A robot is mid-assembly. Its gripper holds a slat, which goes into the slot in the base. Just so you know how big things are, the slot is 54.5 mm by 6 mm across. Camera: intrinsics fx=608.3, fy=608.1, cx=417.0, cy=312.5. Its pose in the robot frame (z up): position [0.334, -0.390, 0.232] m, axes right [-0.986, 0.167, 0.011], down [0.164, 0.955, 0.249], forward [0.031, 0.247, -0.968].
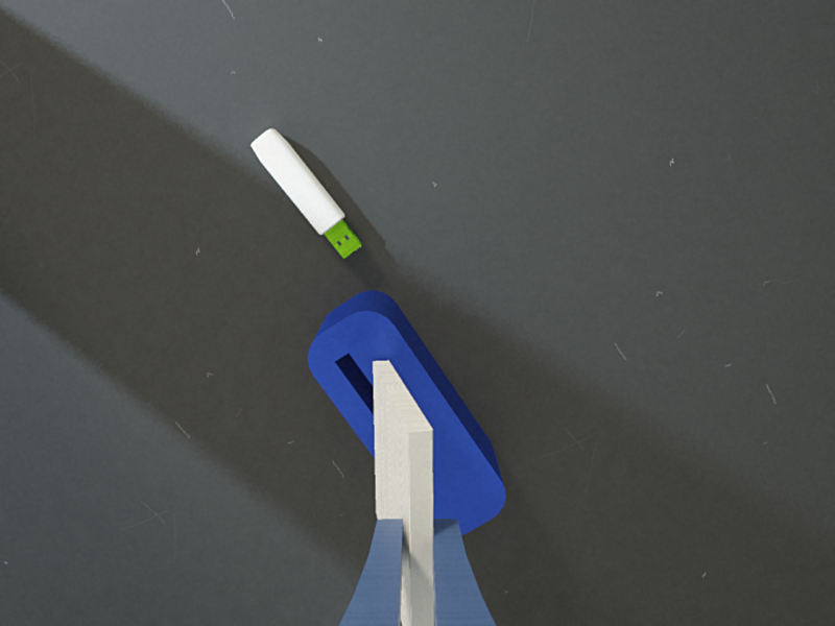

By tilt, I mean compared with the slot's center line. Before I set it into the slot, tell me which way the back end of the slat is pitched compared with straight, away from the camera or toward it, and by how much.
Toward the camera by 9°
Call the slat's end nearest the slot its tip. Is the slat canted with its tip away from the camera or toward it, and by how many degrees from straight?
Tip away from the camera, 9°
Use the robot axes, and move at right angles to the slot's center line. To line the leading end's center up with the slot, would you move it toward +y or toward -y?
-y
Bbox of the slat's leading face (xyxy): [373, 360, 391, 511]
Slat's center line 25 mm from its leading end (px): [391, 462]
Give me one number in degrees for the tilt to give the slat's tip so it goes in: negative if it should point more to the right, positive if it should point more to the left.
-8°
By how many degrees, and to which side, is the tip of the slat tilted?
8° to the left
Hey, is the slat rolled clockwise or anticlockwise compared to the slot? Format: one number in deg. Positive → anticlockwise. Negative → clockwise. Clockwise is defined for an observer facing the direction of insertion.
-33
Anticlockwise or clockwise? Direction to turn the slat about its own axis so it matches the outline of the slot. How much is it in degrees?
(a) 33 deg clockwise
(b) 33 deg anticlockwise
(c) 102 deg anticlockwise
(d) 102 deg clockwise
b
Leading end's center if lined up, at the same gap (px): [384, 424]
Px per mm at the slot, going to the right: 2.8
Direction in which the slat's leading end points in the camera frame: [-0.17, -0.11, 0.98]
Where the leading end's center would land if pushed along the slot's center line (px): [383, 430]
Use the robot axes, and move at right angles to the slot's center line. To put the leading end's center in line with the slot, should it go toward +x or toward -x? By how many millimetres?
-x, 2 mm
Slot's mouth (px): [385, 418]
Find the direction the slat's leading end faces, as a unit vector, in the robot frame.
[0.18, 0.11, -0.98]
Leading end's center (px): [382, 437]
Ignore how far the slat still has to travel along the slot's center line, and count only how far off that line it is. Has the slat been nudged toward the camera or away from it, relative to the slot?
Away from it
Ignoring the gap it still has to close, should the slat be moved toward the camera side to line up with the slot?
Yes
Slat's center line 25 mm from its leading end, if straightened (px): [378, 473]
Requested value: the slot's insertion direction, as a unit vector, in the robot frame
[0.00, 0.00, -1.00]
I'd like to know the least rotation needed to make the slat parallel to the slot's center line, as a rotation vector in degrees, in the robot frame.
[-6, 10, 0]
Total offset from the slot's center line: 5 mm
